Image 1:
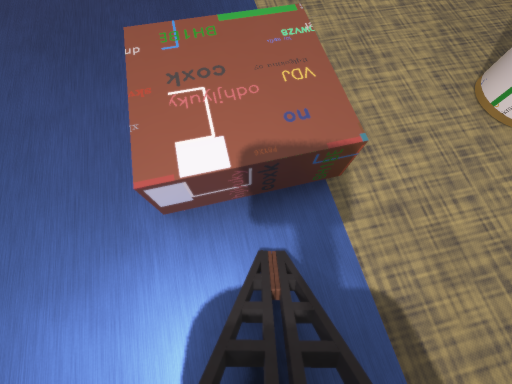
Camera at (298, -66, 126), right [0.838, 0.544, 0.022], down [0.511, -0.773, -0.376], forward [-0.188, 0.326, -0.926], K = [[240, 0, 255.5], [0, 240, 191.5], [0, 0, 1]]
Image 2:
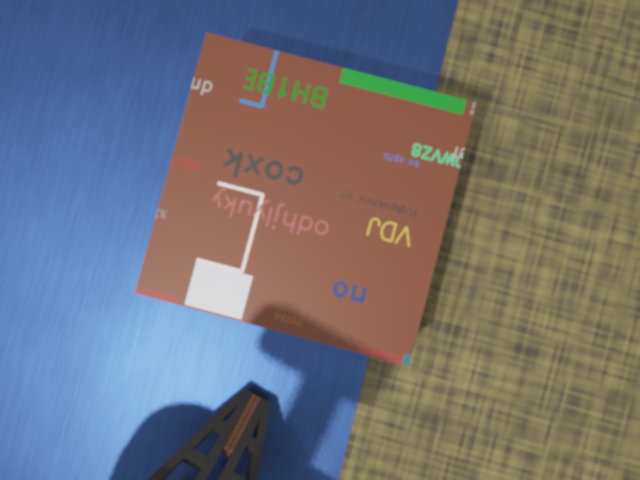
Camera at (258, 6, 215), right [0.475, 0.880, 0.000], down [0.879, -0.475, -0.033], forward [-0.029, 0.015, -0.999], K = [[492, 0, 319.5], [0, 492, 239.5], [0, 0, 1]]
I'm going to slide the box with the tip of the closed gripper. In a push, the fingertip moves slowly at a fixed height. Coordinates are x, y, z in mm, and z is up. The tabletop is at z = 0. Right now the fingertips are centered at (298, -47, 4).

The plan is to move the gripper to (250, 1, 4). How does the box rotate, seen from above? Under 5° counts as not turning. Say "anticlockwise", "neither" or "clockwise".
neither
